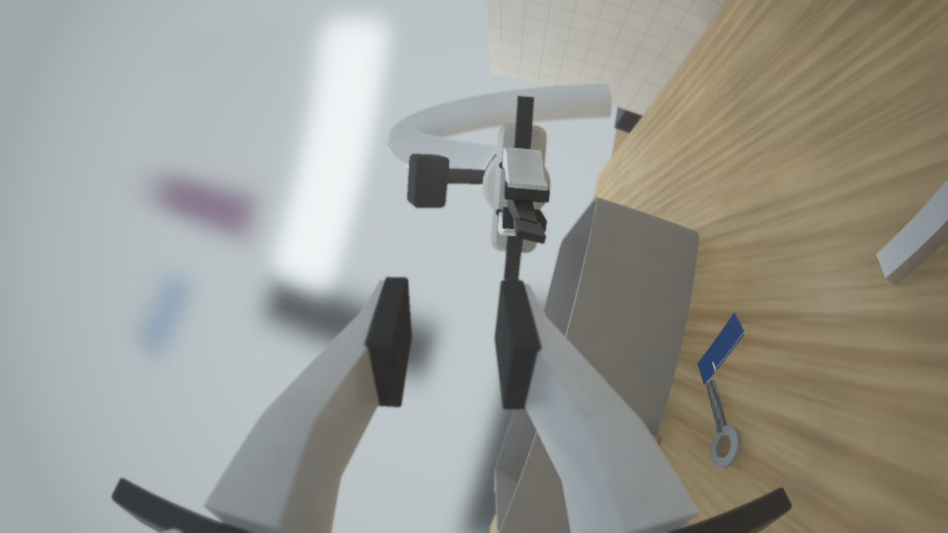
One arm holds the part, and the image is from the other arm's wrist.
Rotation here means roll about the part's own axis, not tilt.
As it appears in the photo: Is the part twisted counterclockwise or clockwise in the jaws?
clockwise
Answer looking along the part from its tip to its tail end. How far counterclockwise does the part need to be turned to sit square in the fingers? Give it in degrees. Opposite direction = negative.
9.8
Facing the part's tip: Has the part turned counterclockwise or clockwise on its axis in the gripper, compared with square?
clockwise
